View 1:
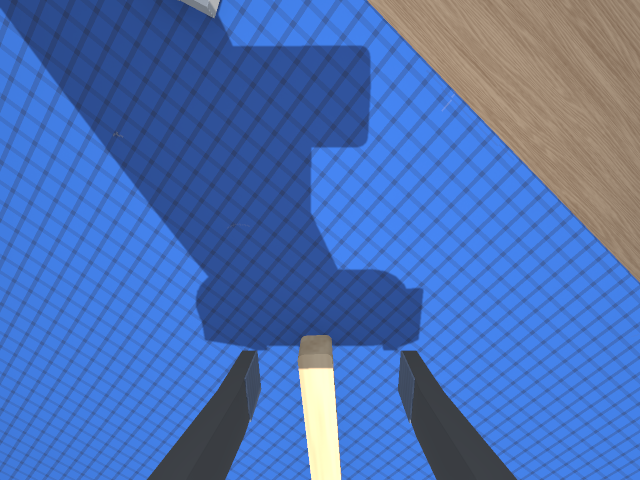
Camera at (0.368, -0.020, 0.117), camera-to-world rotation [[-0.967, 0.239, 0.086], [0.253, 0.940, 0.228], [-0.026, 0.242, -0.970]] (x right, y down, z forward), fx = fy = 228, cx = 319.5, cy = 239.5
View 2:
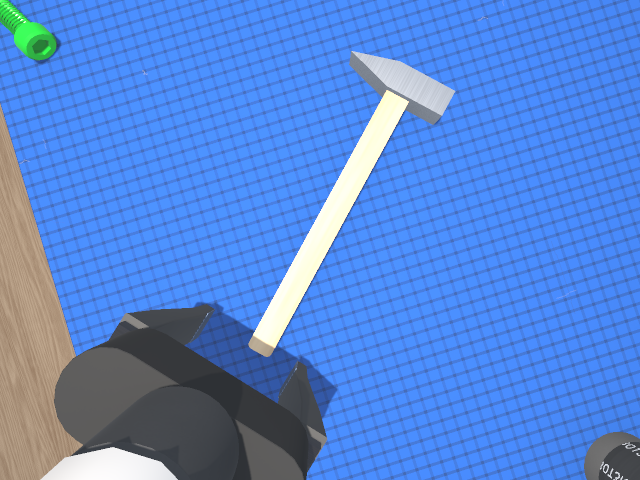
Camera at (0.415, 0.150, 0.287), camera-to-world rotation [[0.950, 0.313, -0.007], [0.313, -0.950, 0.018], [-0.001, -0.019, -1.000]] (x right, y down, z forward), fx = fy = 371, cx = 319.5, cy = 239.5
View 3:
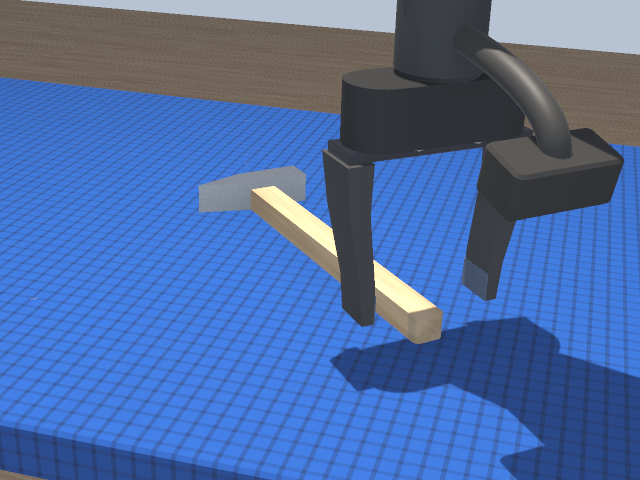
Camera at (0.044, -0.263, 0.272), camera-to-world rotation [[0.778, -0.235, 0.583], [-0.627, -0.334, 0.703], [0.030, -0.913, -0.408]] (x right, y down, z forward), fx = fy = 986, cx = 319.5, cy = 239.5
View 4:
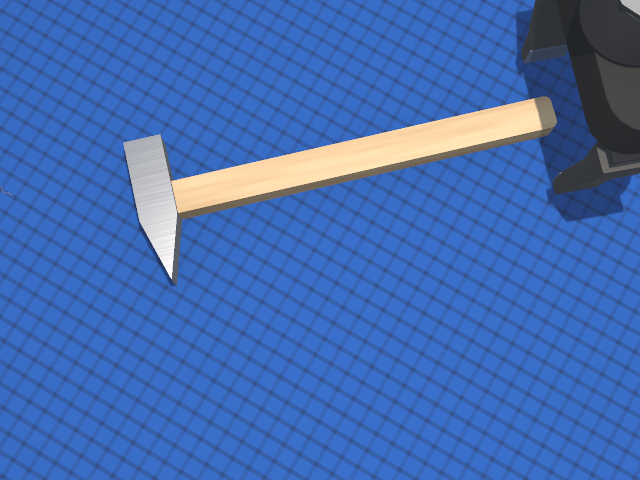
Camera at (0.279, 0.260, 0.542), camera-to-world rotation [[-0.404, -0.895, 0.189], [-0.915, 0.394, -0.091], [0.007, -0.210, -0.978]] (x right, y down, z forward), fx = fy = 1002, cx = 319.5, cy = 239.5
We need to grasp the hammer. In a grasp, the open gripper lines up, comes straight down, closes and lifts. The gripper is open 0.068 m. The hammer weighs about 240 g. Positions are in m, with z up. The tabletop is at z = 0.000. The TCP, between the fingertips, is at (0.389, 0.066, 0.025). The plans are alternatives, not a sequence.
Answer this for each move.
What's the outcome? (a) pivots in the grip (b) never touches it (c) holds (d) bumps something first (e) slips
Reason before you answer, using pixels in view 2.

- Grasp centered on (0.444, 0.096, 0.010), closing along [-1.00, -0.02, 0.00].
Open fingertips: (291, 314) and (379, 341)
Their height above the table: 0.010 m
Way in: a finger hits the hammer at (295, 300).
Answer: d

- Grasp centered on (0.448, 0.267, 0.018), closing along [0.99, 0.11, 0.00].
Open fingertips: (368, 99) and (459, 118)
Their height above the table: 0.018 m
Way in: clear.
The fingers overlap it by 0.003 m from their tips.
They meet a corner or a slope.
That's too steep for friction to hold.
Answer: e

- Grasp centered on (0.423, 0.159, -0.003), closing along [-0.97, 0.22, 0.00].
Open fingertips: (296, 216) and (371, 261)
Their height above the table: -0.003 m
Way in: a finger hits the table at (303, 203).
Answer: d

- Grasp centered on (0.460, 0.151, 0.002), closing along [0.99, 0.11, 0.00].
Open fingertips: (333, 255) and (420, 274)
Their height above the table: 0.002 m
Way in: a finger hits the hammer at (333, 240).
Answer: d

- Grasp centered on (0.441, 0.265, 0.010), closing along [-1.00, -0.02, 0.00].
Open fingertips: (357, 98) and (444, 125)
Their height above the table: 0.010 m
Way in: clear.
The fingers overlap it by 0.010 m from their tips.
Width at the pads: 0.048 m
Once gripped, the pads press on it about 10° from head-on.
Weight: about 240 g
Center of mass: (394, 108), 0.008 m horizontally from the middle of where it's gripped
The pads can hold that.
Answer: c
